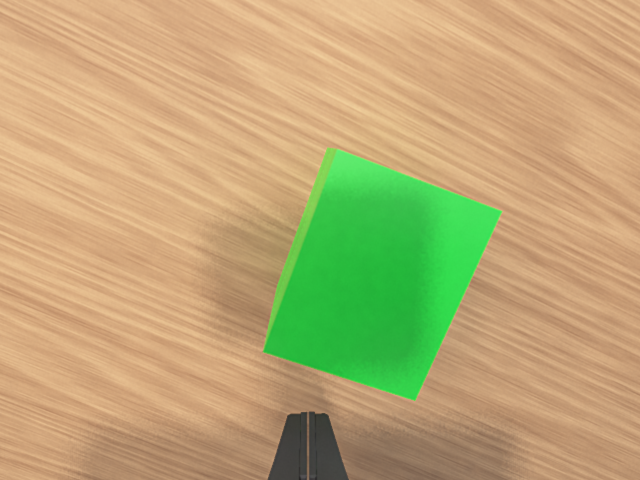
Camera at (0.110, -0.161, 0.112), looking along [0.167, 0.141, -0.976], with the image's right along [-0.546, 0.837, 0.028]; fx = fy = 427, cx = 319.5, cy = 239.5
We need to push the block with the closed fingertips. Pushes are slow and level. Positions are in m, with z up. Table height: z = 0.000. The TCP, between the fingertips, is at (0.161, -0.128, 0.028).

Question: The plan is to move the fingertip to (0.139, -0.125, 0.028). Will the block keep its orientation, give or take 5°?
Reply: No
